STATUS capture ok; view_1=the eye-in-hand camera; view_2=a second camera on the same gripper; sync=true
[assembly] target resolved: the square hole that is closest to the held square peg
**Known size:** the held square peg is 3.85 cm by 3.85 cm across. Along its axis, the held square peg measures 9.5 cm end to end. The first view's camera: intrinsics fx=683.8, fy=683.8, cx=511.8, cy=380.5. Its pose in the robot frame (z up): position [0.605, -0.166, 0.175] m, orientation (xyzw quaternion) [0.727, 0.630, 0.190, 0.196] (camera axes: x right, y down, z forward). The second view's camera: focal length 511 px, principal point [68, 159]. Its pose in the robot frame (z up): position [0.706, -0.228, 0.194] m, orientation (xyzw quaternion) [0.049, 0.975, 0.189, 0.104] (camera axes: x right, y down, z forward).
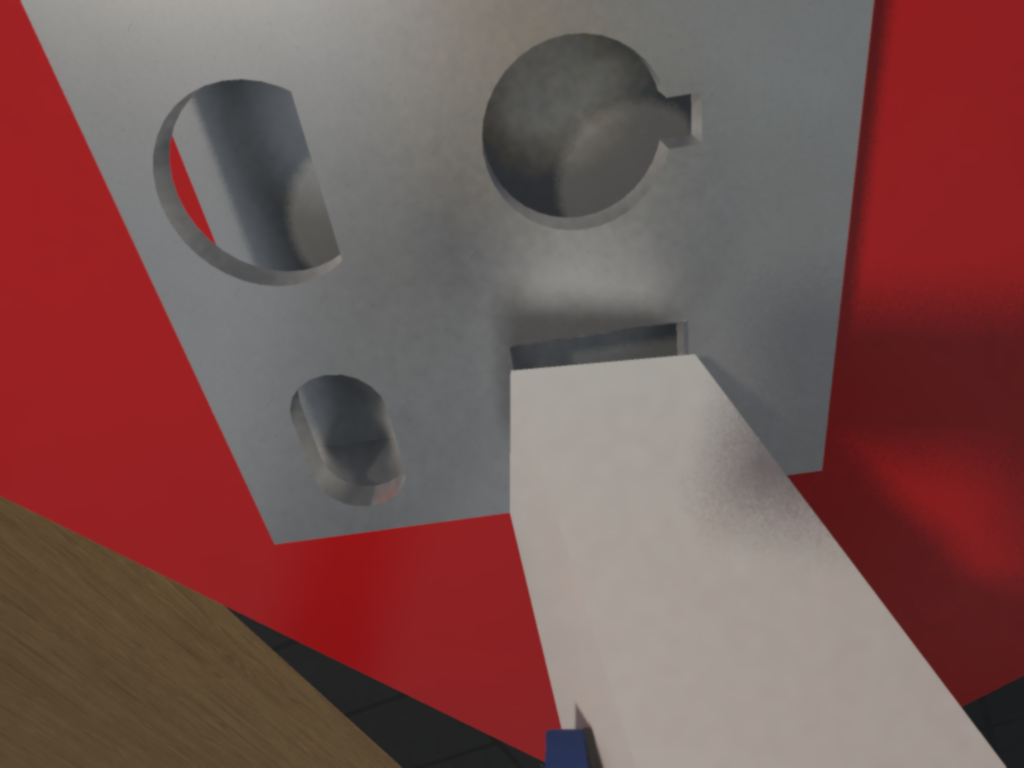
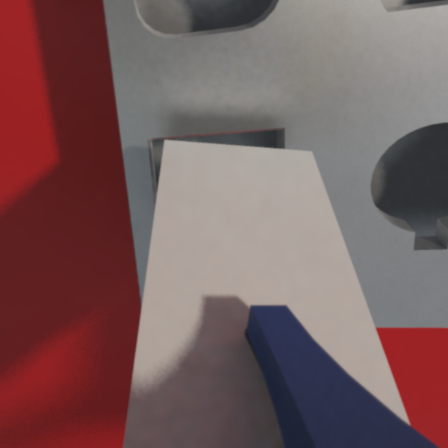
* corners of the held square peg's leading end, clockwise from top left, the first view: [515, 372], [686, 356], [663, 485], [514, 503]
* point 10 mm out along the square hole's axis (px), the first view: [610, 433]
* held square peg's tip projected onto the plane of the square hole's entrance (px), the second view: [223, 183]
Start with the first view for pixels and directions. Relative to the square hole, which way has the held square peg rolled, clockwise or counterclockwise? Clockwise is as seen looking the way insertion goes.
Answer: clockwise
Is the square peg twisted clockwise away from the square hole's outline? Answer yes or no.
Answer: Yes
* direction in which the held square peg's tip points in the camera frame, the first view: [-0.17, -0.55, 0.82]
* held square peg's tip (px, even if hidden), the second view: [226, 200]
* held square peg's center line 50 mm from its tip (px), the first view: [681, 626]
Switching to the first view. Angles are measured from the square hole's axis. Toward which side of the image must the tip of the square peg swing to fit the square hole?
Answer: Right
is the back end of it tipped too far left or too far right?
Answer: right
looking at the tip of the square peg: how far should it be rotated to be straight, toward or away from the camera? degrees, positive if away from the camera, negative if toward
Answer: +4.3°
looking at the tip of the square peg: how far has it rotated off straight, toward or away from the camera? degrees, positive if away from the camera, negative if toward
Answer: -4.3°
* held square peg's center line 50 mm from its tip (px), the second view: [235, 335]
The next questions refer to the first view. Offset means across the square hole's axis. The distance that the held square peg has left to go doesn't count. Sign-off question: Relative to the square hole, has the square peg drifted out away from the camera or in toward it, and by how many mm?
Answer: In toward the camera, 2 mm
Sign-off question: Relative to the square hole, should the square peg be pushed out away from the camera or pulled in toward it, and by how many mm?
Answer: Out away from the camera, 2 mm
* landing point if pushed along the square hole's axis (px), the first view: [589, 403]
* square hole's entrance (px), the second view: [217, 192]
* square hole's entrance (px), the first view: [603, 408]
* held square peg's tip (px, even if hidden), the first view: [596, 433]
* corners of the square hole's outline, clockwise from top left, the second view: [150, 140], [281, 130], [282, 243], [161, 247]
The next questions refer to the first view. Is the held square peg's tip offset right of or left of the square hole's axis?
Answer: left
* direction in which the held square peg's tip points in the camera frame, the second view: [0.22, -0.50, 0.83]
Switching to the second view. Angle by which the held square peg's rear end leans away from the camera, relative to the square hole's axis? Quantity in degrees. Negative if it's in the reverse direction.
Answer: 7.4
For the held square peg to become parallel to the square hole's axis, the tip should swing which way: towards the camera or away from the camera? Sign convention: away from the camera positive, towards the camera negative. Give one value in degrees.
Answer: 7.4
